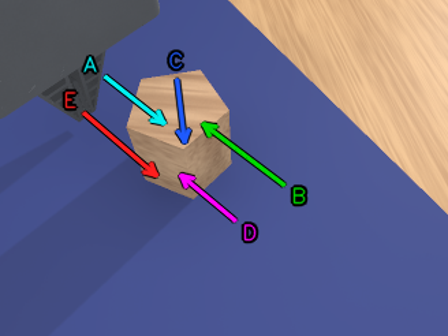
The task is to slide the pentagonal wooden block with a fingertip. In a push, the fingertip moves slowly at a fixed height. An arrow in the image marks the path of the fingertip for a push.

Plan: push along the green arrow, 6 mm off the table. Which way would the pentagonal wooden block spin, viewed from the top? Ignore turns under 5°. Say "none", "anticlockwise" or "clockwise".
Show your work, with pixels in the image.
The push goes from (283, 184) to (204, 124).
In the image, it goes mostly left.
The center of mass is at (182, 135). Projected to the push's height, it's at (185, 153).
The push's line passes above the center of mass.
Pushing left, above the center of mass, turns it counterclockwise.
Answer: anticlockwise
